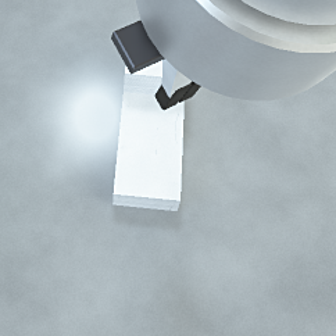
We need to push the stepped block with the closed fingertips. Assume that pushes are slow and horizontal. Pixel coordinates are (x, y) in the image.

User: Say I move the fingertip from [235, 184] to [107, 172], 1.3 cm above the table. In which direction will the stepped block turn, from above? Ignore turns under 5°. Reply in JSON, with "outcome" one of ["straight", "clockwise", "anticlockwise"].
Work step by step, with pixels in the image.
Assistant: In the image, it goes mostly left.
The center of mass is at [152, 115].
The push's line passes below the center of mass.
Pushing left, below the center of mass, turns it clockwise.
Answer: {"outcome": "clockwise"}
